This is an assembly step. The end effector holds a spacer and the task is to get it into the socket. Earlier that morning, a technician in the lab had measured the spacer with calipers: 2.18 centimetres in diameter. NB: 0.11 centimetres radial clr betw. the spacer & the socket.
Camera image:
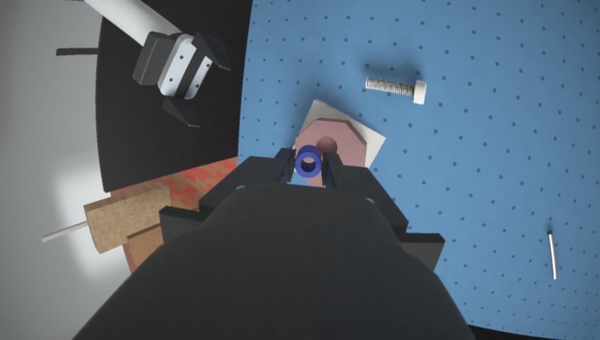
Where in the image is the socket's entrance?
(326, 147)

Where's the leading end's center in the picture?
(309, 156)

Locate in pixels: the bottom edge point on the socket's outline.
(326, 158)

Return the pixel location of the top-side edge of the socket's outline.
(326, 136)

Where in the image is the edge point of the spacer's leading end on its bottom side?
(308, 168)

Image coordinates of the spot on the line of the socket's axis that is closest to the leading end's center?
(314, 157)

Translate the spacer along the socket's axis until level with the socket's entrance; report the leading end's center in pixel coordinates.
(322, 146)

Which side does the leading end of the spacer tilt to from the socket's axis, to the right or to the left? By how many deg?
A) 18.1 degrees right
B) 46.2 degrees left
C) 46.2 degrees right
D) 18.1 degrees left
D

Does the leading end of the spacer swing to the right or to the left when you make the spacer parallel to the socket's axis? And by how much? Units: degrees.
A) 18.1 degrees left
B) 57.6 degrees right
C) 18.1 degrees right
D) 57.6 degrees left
C

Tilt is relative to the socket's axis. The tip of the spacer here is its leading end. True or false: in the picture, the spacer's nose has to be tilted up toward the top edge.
True

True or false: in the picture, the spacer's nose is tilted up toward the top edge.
False
